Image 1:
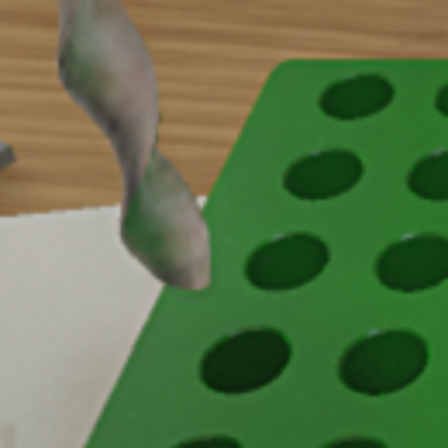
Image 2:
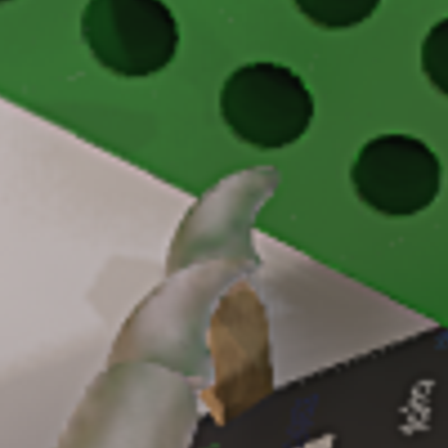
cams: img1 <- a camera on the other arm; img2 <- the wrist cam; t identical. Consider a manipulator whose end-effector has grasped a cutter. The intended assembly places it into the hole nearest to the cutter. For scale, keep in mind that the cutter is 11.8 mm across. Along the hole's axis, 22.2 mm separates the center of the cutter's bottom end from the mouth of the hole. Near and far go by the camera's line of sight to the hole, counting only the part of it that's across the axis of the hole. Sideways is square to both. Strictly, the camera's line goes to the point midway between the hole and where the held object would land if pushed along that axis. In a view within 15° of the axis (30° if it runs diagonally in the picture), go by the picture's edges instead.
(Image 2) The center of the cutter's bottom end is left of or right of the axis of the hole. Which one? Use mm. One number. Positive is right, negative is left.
2.1
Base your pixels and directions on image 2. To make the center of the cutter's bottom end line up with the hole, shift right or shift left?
Left
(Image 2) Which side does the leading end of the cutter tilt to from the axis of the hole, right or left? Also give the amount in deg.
Right, 1 deg
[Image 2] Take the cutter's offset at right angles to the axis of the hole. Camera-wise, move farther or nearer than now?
Nearer
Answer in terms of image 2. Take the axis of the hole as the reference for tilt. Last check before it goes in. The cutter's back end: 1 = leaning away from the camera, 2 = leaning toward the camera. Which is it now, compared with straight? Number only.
2
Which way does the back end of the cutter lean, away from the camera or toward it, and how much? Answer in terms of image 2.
Toward the camera, 2 degrees.
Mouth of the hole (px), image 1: (245, 359)
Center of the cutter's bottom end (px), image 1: (178, 273)
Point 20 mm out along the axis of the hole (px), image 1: (209, 272)
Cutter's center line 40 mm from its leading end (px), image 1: (102, 60)
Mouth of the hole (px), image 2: (267, 107)
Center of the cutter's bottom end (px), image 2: (246, 192)
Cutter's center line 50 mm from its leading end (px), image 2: (163, 364)
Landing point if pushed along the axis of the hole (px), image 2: (271, 132)
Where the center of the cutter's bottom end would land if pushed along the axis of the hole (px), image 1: (219, 370)
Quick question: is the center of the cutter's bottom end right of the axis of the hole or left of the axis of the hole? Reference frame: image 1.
Left
